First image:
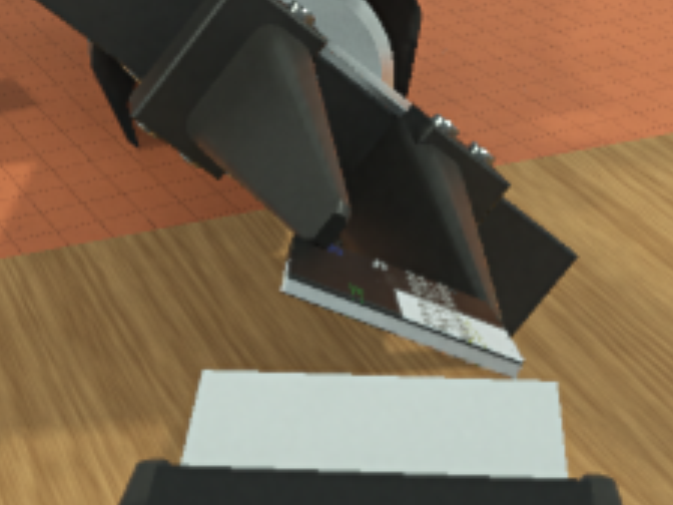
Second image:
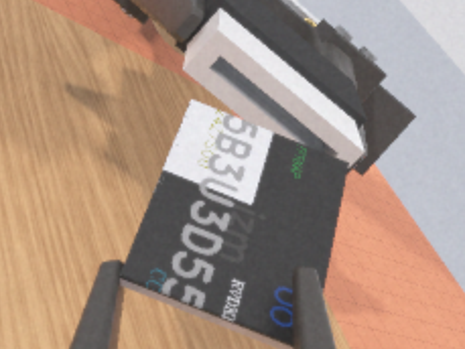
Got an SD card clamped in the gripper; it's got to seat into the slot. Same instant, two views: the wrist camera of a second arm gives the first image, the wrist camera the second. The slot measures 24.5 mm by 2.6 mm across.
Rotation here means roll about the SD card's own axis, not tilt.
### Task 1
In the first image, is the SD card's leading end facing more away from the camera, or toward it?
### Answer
Toward
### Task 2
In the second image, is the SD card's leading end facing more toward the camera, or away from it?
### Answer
Away
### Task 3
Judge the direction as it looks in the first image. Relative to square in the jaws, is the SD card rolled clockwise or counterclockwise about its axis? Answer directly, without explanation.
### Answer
Counterclockwise
